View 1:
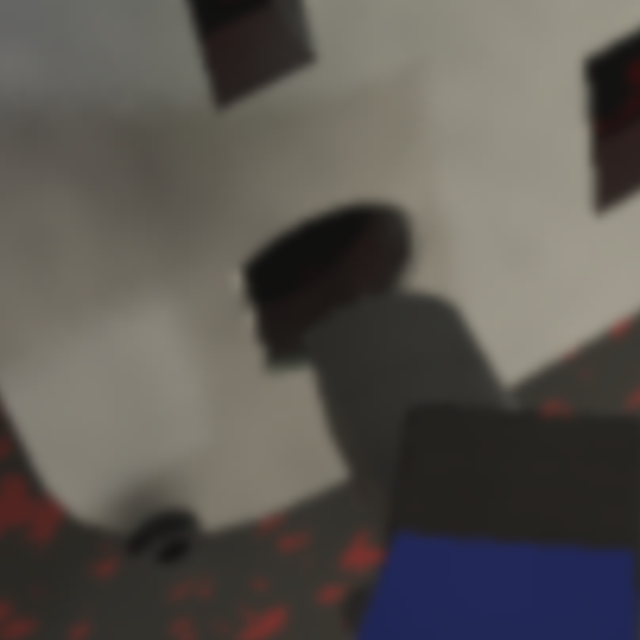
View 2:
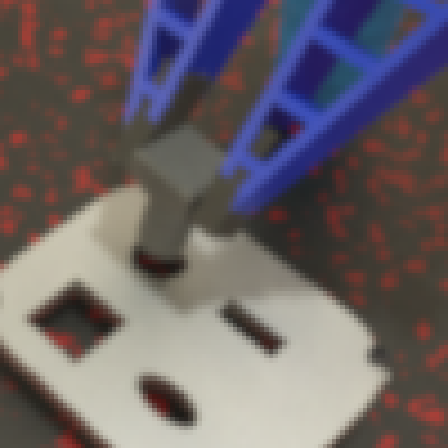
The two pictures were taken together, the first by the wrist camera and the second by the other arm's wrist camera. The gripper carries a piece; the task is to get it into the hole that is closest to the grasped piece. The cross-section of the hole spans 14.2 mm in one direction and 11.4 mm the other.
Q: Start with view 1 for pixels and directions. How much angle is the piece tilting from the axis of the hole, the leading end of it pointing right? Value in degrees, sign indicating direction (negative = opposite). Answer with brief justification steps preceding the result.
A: Leading end at (367, 357)
10 mm back along its center line: (434, 482)
If it were straight, that would be at (454, 479)
The difference has a component of 18.0 px left
At about 17.22 px/mm, that's 18.0 / 17.22 = 1.0 mm
Its tail end leans asin(1.0 / 10) = 6° that way, so its leading end points right
Answer: 6

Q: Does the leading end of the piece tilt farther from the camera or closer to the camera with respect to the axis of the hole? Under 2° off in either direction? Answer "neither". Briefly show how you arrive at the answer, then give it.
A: If it were straight, the piece would be seen about 60° from end-on
It's seen about 55° from end-on
Its tail end leans 60 - 55 = 5° closer to the camera, so its leading end points farther from the camera
Answer: Farther
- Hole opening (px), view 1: (318, 291)
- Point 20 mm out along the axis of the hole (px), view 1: (491, 532)
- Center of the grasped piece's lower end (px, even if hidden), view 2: (161, 240)
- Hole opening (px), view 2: (160, 255)
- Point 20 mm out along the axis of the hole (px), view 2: (167, 201)
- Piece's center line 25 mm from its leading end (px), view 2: (185, 168)
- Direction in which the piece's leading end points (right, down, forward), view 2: [-0.15, 0.71, 0.69]
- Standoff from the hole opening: 5.7 mm
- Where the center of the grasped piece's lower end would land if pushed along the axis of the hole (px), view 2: (158, 255)
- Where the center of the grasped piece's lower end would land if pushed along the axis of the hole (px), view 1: (321, 291)
